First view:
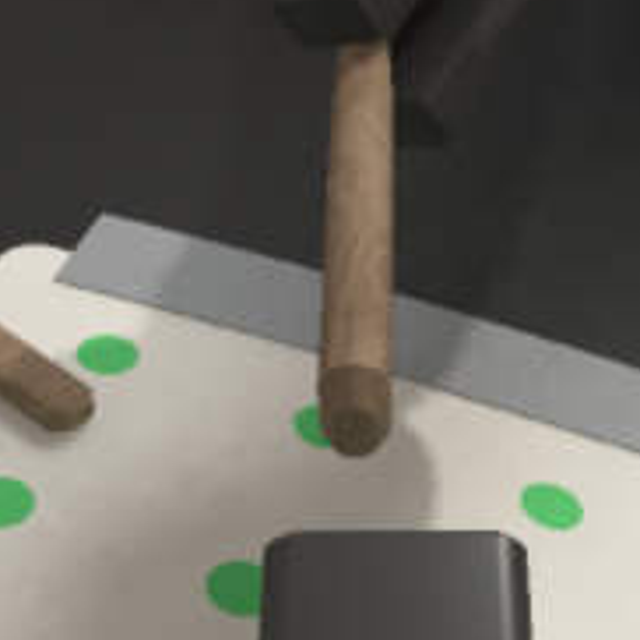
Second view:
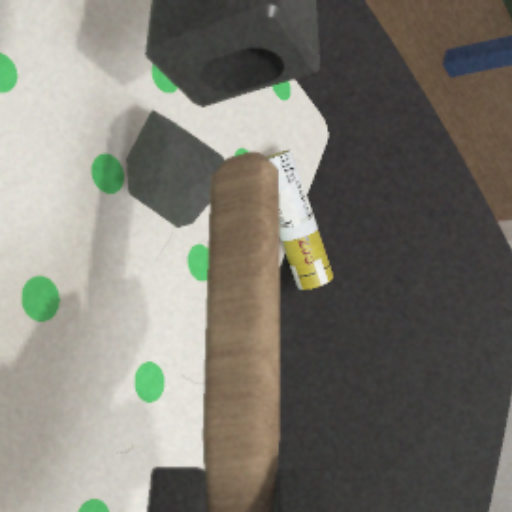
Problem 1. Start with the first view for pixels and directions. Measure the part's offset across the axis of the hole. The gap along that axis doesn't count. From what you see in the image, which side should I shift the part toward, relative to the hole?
The right
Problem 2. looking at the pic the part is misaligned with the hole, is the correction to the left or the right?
to the right
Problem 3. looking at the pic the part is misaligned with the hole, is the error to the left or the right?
to the left
